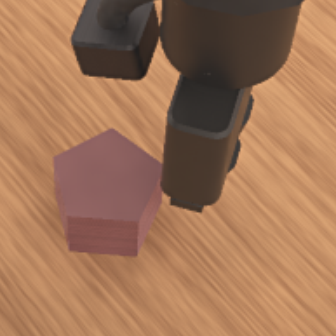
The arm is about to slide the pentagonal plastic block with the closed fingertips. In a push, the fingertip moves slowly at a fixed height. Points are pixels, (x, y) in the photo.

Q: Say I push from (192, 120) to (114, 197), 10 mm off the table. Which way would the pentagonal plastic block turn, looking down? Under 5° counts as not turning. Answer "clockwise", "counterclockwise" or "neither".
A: neither
